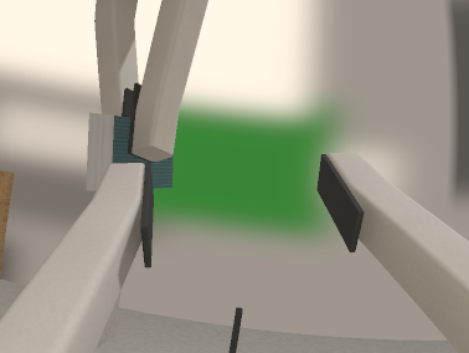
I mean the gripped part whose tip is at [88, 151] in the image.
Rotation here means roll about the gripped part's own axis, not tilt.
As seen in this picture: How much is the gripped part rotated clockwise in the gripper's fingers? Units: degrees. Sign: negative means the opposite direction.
15
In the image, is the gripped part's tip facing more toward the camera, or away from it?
toward
